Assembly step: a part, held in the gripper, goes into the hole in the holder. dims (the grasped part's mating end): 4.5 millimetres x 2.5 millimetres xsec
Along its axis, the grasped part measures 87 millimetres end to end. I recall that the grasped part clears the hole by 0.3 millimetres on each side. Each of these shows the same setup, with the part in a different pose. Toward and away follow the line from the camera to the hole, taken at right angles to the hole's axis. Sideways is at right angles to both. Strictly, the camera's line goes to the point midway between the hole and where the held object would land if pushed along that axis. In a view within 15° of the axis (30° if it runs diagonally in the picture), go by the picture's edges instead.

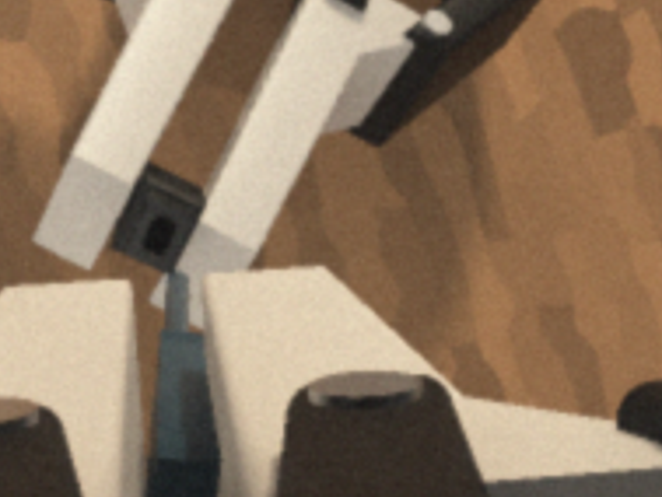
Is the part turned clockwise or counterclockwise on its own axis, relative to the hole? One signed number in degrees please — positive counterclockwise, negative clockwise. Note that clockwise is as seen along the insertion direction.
19

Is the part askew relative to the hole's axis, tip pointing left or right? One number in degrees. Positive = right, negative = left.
1

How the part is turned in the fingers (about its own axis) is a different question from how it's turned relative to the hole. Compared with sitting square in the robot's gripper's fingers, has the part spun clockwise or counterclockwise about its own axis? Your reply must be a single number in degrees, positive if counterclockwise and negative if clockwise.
-10

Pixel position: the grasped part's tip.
[176, 290]

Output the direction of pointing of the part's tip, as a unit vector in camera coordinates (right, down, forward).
[-0.10, -0.19, 0.98]

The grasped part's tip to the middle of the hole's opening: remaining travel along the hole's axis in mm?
Unclear when looking along the axis: roughly 14 to 35 mm. A side view would settle it.

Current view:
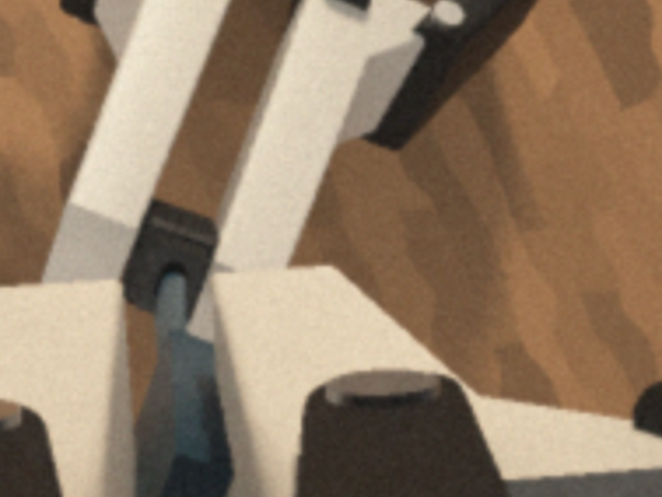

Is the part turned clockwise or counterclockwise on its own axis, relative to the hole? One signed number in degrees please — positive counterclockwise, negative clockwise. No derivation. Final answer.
0

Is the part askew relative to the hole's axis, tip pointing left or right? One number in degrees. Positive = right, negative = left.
0

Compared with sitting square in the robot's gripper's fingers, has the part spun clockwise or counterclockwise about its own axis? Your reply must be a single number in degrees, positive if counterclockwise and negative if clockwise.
-23

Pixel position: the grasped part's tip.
[169, 292]

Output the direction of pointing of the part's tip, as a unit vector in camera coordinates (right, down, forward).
[-0.11, -0.19, 0.98]

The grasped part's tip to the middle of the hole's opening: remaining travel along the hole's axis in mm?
Unclear when looking along the axis: roughly 0 to 16 mm. A side view would settle it.

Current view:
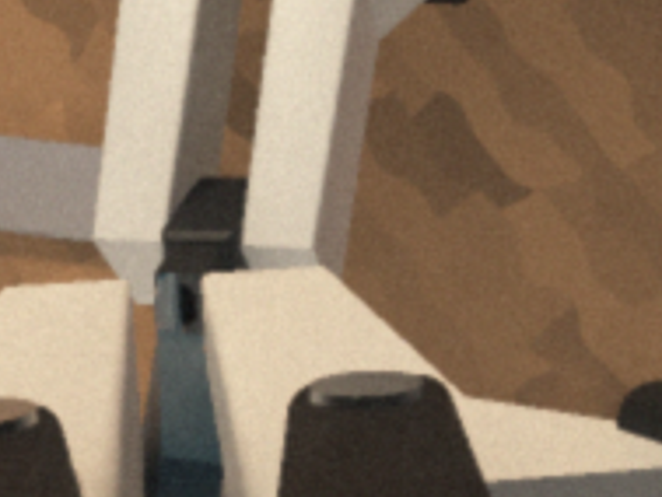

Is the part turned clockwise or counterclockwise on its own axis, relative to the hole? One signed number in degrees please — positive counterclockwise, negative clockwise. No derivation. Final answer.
-13

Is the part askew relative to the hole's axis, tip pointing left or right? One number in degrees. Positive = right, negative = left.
-6

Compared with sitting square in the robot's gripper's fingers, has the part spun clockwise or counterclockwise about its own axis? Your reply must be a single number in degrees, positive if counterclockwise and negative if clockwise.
-13

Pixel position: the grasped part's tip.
[166, 291]

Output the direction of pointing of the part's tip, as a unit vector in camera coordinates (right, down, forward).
[-0.11, -0.19, 0.97]

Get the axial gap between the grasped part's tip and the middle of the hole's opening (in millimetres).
7.2

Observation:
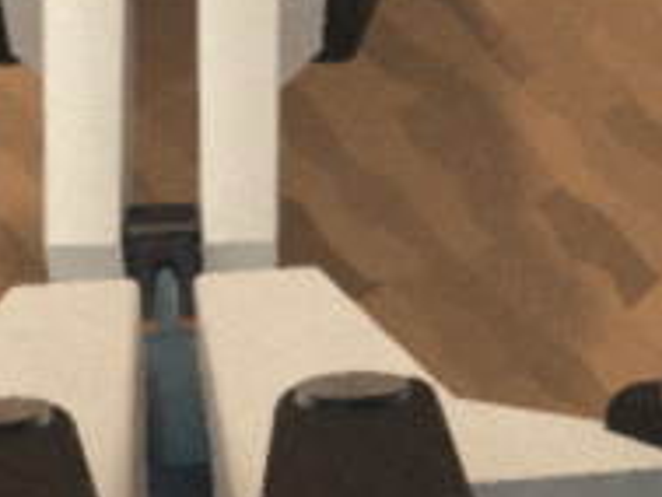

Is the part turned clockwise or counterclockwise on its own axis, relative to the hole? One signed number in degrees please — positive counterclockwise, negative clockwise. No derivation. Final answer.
0

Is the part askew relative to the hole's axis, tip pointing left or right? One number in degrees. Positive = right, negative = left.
0

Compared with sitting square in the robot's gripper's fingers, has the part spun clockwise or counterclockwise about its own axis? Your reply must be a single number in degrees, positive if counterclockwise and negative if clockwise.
0

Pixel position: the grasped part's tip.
[166, 286]

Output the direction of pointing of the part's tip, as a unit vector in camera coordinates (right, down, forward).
[-0.11, -0.20, 0.97]

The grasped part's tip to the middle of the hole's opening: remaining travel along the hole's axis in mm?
Unclear when looking along the axis: roughly 0 to 12 mm. A side view would settle it.

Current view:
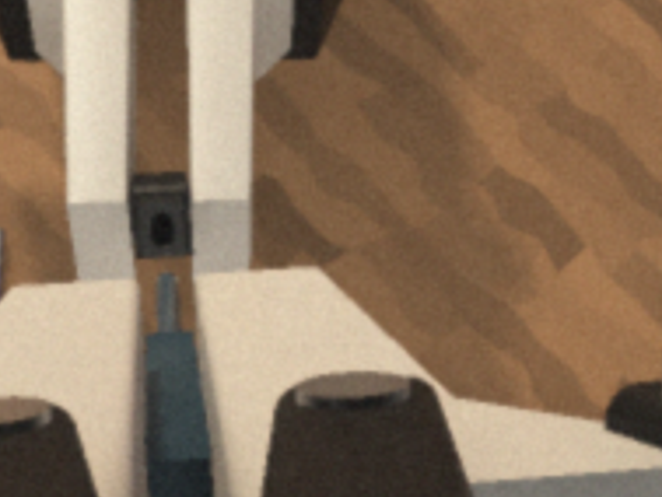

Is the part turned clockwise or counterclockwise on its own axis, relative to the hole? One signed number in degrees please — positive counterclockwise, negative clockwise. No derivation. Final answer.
0

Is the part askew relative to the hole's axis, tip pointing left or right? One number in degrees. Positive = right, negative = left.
0

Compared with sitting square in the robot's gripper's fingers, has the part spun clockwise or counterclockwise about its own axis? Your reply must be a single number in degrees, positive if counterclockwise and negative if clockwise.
0

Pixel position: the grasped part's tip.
[167, 291]

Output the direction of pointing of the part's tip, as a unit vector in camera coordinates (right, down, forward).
[-0.11, -0.19, 0.97]

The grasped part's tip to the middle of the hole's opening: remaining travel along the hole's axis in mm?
Unclear when looking along the axis: roughly 43 to 68 mm. A side view would settle it.
